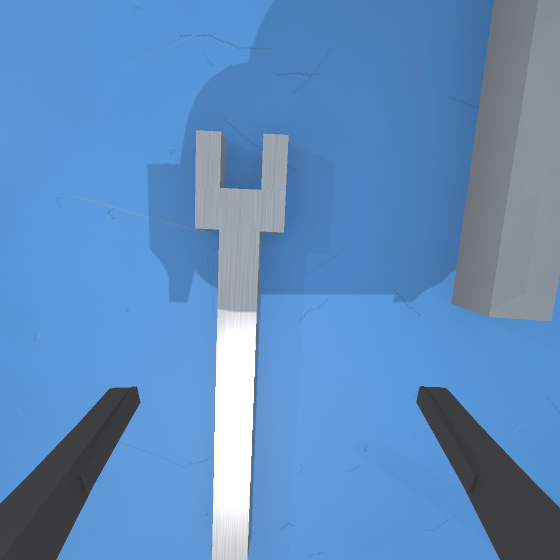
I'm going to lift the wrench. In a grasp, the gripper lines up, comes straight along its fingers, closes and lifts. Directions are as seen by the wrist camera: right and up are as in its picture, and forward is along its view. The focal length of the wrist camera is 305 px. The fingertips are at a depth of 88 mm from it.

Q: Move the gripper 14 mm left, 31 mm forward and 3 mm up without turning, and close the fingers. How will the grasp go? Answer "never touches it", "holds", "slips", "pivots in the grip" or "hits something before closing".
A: holds

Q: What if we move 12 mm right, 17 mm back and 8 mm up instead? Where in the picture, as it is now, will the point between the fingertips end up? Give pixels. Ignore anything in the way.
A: (328, 386)

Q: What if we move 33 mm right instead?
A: (394, 393)

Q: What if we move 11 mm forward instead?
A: (278, 380)
